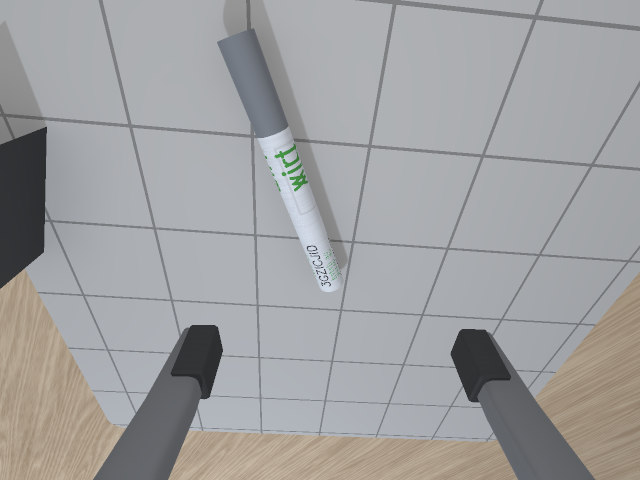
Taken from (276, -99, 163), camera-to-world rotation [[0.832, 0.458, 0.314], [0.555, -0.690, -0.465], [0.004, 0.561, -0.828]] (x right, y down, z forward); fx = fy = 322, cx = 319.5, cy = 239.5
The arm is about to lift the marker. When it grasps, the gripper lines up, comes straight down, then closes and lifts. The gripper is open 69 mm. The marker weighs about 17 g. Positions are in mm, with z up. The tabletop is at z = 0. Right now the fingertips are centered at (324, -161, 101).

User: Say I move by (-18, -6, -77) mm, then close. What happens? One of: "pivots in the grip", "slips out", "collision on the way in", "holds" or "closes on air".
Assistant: closes on air

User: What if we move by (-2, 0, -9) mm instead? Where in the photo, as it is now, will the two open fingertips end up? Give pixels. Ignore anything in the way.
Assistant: (223, 313) and (441, 317)

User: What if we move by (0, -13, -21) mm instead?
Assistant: (220, 311) and (408, 314)

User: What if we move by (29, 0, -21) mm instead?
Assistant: (305, 320) and (487, 323)

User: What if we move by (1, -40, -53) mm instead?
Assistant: (217, 294) and (357, 296)

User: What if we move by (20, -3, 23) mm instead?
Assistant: (266, 443) and (529, 445)

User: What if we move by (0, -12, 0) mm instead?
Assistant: (205, 359) and (425, 362)

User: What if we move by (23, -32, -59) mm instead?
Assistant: (266, 294) and (399, 297)

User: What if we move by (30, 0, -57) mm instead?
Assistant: (311, 262) and (456, 265)
